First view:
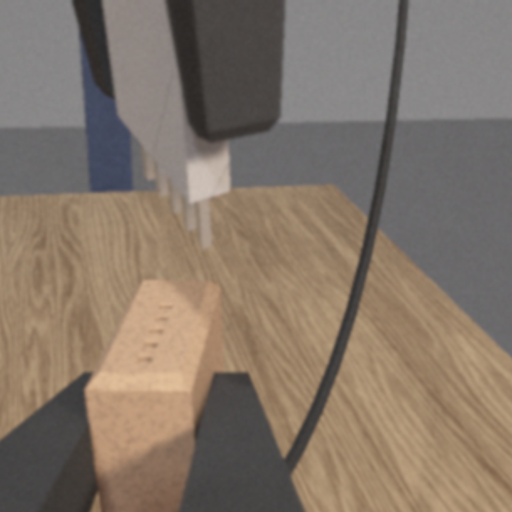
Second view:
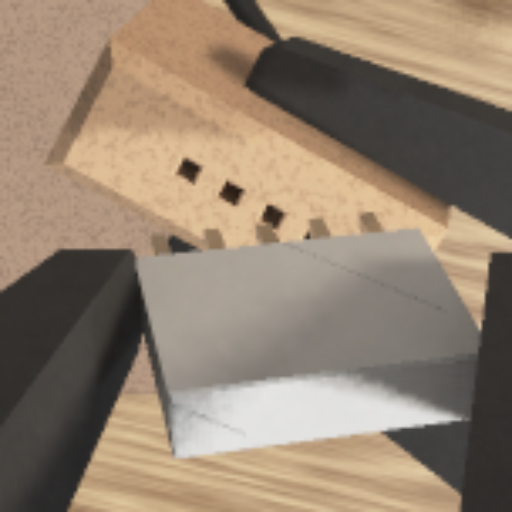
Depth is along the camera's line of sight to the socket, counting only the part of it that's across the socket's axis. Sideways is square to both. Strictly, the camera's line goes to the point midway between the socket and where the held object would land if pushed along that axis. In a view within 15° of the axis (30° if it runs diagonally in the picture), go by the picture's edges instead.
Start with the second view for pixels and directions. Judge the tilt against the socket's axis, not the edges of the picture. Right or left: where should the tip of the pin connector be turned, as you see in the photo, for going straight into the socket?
right
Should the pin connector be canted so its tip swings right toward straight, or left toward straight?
Right
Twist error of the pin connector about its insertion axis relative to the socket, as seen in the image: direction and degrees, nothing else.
counterclockwise 31°
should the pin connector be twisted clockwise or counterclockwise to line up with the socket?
clockwise
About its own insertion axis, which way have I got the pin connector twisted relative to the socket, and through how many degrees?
Counterclockwise, through 31 degrees.
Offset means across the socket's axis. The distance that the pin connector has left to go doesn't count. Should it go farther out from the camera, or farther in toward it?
Farther out from the camera, 4.7 mm.
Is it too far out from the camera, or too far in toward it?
Too far in toward the camera, 4.7 mm.
